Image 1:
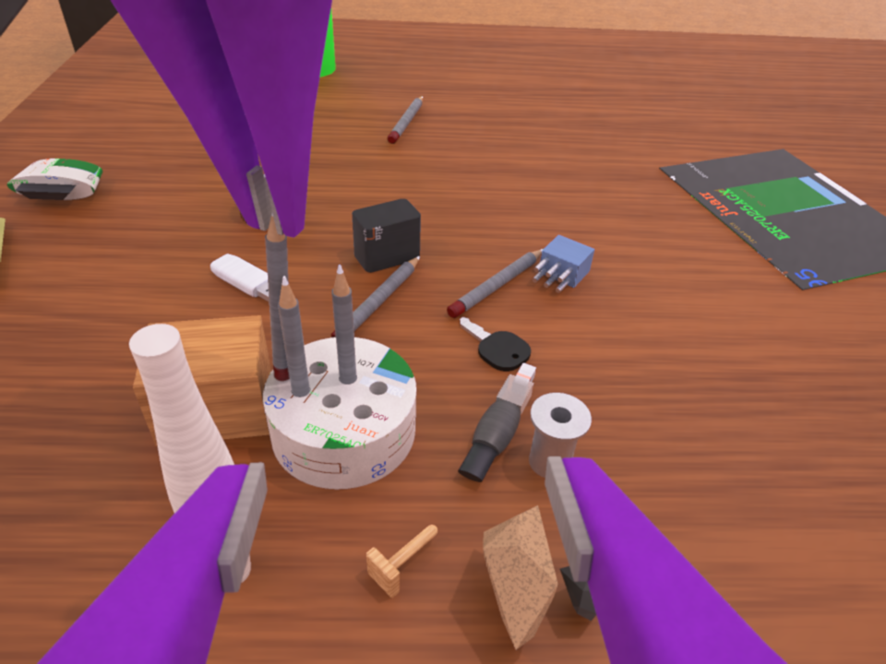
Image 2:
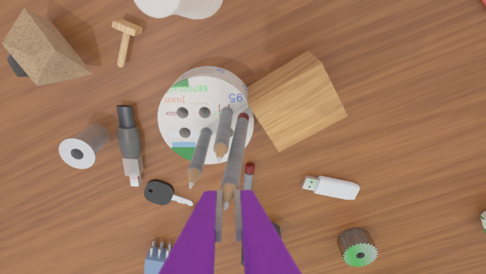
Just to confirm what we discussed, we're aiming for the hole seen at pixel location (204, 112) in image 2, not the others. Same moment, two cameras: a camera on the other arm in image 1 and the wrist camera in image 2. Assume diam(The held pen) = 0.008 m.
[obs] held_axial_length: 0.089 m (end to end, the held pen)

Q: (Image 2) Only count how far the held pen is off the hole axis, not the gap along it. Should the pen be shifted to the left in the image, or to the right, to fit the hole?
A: It should be shifted to the left.

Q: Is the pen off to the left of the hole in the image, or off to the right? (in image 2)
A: It's off to the right.

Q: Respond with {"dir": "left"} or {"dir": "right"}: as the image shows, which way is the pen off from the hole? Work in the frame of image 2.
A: {"dir": "right"}

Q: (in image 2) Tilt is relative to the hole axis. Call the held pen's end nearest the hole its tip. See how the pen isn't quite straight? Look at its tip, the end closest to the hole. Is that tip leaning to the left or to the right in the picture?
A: Right

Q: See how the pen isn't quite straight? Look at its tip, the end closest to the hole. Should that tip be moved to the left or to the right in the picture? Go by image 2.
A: Left

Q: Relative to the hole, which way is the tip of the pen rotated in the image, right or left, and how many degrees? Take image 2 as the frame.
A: Right, 4 degrees

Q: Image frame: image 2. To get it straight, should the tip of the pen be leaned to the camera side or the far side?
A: Lean it 3° to the far side.
